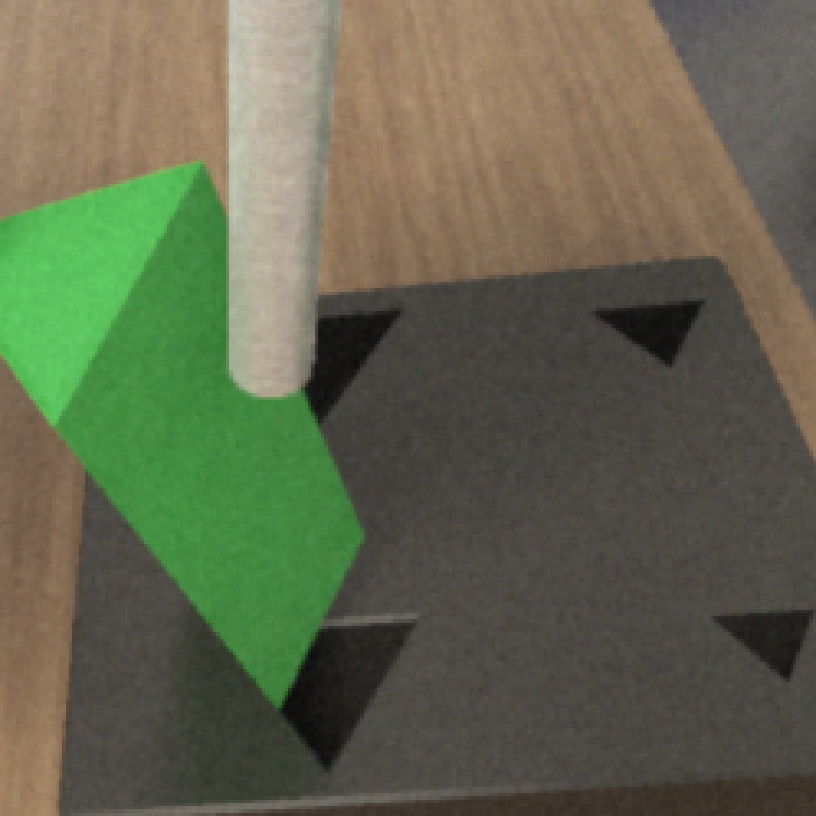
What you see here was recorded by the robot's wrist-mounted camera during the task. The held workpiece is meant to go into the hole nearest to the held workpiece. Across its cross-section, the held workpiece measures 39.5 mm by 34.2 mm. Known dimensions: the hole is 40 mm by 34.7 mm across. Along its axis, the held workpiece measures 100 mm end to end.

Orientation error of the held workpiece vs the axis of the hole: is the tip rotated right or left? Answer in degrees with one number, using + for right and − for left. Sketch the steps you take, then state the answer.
Tip at [273, 606]
50 mm back along its center line: [188, 476]
If it were straight, that would be at [252, 407]
The difference has a component of 67.5 px left
At about 6.09 px/mm, that's 67.5 / 6.09 = 11.1 mm
Its upper end leans asin(11.1 / 50) = 13° that way, so its tip points right
=> +13
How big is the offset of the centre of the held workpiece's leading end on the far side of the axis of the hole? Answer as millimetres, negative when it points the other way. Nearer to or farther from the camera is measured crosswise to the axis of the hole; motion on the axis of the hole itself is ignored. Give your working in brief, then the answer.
Tip at [273, 606], hole at [320, 668]
Gap along the axis ≈ 5.2 mm
Pushed straight in, it lands at [275, 623]
Its miss has a component of 49.4 px away from the camera
Scale that way ≈ 3.86 px/mm
Offset = 49.4 / 3.86 = 12.8 mm
=> +12.8
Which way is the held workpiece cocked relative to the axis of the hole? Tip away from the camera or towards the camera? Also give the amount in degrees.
Away, 14 deg
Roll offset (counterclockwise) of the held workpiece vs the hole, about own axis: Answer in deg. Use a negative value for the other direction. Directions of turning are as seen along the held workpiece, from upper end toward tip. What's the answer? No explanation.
-2
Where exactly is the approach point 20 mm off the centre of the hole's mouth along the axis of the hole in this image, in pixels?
[316, 601]
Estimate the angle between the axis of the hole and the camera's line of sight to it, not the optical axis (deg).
38 deg
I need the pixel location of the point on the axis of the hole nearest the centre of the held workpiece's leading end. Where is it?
[319, 652]
